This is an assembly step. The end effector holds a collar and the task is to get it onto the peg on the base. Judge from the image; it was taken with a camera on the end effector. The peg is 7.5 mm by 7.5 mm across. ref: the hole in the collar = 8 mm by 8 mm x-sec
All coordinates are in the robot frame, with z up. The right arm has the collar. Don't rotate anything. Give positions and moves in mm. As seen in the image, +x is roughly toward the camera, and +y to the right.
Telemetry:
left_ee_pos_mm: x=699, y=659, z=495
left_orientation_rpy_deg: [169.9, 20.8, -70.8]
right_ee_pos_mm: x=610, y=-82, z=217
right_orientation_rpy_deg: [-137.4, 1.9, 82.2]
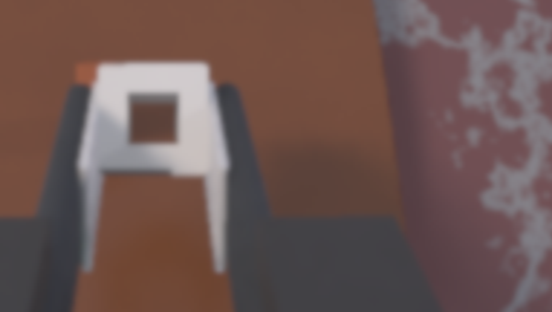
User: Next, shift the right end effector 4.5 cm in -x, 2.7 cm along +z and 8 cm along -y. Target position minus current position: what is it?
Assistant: x=-45, y=-80, z=27
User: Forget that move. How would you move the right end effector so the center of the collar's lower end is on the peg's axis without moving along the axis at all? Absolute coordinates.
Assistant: x=593, y=-91, z=217
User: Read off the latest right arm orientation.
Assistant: [-137.4, 1.9, 82.2]
